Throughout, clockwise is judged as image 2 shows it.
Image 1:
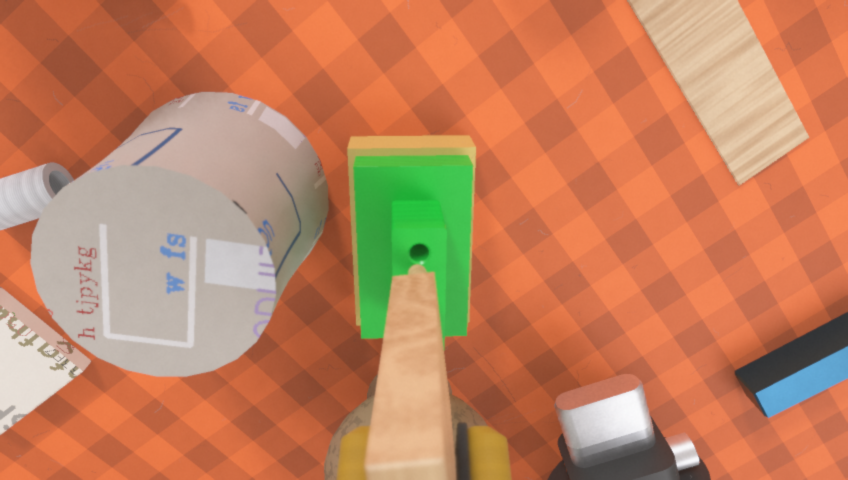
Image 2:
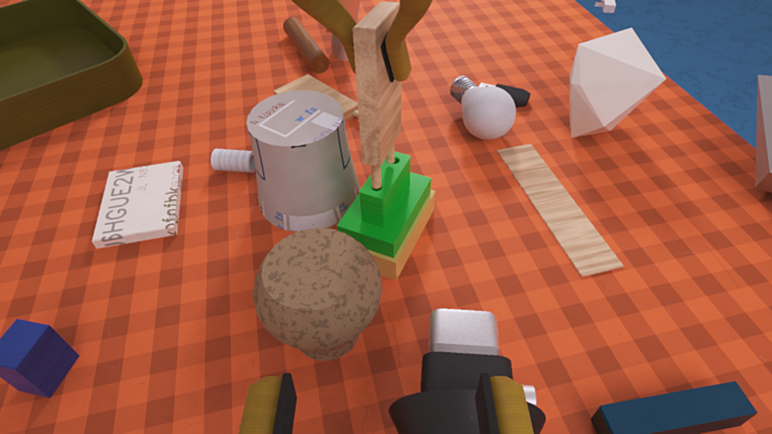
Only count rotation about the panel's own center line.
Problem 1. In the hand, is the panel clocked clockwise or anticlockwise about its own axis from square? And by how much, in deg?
anticlockwise, 6.8°
